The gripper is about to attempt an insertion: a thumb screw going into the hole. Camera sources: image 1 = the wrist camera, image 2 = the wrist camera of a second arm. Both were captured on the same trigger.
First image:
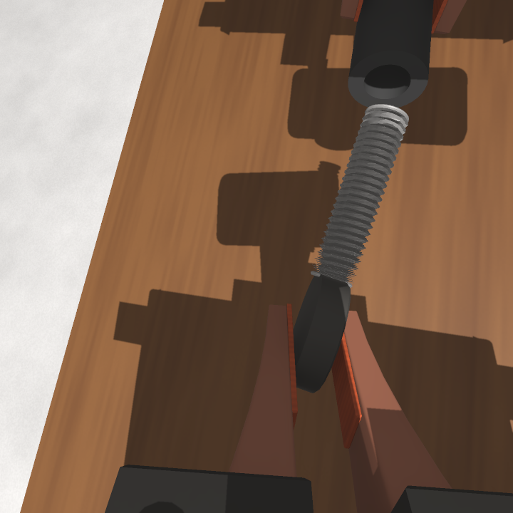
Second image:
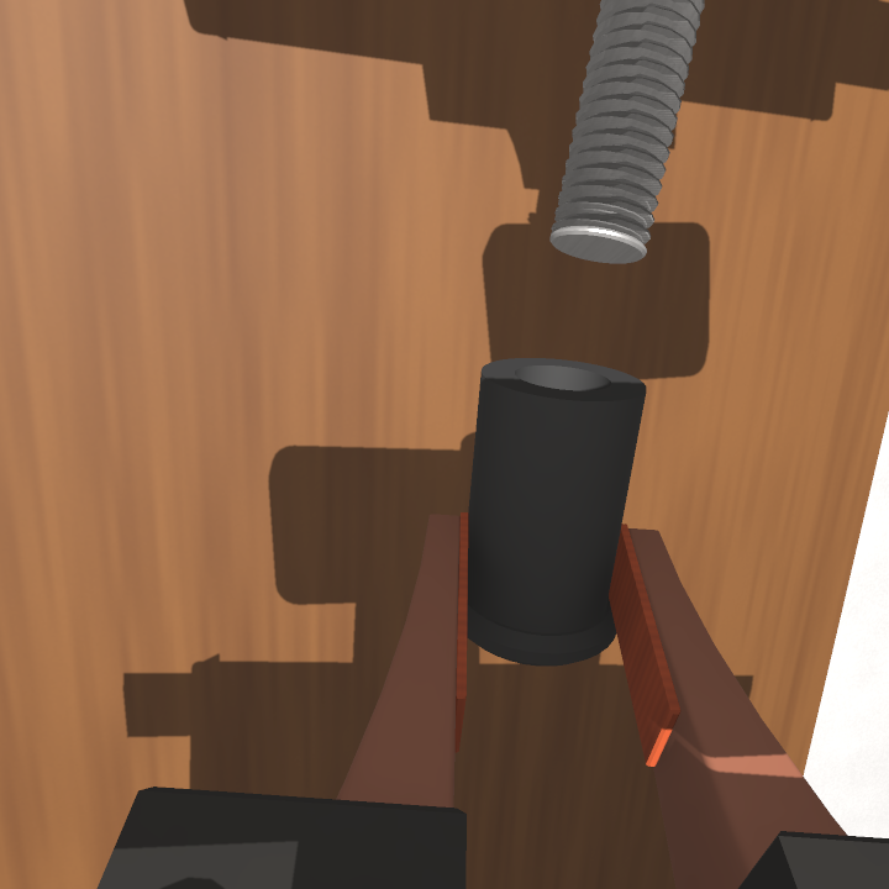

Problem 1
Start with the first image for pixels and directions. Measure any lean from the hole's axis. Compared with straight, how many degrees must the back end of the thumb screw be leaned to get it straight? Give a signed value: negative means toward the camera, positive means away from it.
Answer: -15°
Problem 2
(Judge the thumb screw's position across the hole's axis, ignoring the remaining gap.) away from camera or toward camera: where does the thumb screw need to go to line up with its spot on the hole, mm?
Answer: away from camera, 4.6 mm
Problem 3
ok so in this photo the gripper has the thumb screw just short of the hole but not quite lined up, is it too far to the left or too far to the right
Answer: too far to the right
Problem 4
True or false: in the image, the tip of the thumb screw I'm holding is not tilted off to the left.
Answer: True
